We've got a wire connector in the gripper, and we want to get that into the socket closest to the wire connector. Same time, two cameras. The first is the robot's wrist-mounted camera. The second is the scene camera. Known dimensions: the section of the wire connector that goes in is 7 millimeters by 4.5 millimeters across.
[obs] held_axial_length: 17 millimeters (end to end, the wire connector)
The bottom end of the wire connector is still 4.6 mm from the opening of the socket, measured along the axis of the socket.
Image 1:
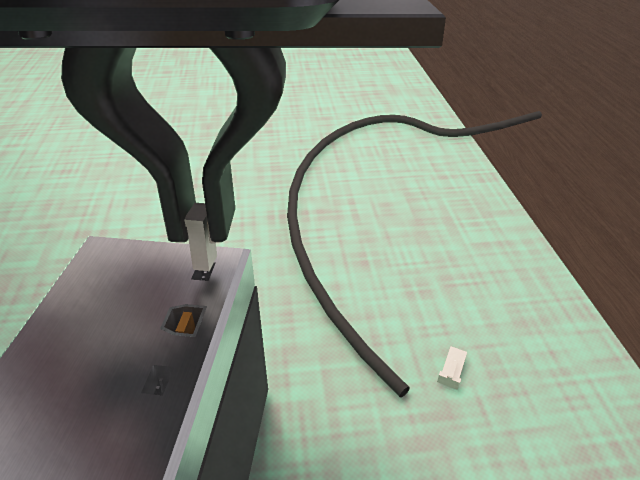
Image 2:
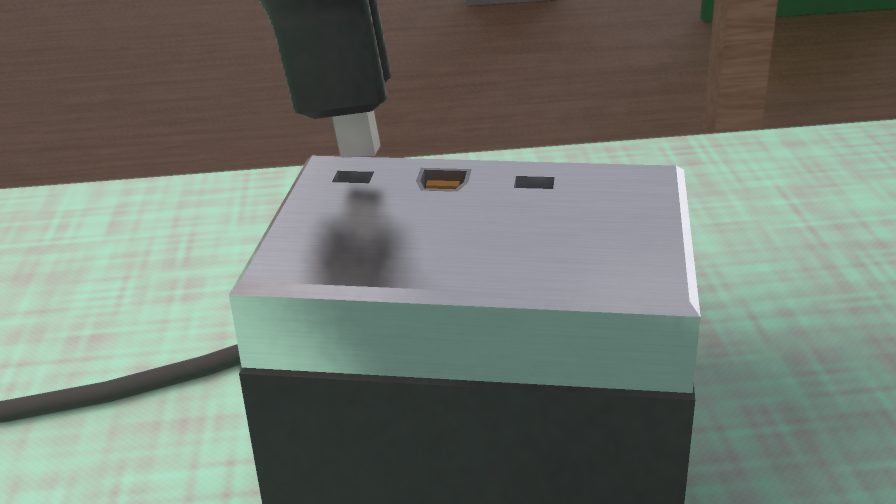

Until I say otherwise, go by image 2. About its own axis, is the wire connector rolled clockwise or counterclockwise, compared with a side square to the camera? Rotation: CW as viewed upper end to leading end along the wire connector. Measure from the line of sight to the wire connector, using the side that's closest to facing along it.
clockwise
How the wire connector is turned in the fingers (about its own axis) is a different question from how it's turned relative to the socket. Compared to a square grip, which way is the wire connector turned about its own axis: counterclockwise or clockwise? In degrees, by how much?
clockwise, 8°
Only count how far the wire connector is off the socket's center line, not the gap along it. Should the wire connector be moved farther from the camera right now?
No
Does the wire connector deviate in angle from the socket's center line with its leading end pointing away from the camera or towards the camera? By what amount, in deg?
towards, 2°
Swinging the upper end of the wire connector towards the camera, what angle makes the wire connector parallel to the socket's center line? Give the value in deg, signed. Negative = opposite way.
2
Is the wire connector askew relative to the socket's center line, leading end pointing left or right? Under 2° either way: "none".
right
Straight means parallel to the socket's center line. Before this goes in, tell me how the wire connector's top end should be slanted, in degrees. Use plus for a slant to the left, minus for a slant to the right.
-6°
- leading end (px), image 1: (205, 263)
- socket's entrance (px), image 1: (203, 270)
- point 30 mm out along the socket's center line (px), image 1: (185, 181)
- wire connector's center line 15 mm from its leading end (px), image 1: (199, 216)
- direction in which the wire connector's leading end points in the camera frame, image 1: [-0.03, 0.82, 0.57]
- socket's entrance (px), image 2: (353, 176)
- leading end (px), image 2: (360, 152)
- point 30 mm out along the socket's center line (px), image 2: (338, 30)
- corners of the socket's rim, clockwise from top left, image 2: (337, 170), (374, 171), (369, 183), (331, 182)
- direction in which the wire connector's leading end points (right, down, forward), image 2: [0.14, 0.86, 0.49]
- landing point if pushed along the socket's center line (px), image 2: (362, 173)
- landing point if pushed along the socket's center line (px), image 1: (207, 275)
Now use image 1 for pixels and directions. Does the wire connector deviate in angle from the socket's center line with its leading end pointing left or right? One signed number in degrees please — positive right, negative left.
-3
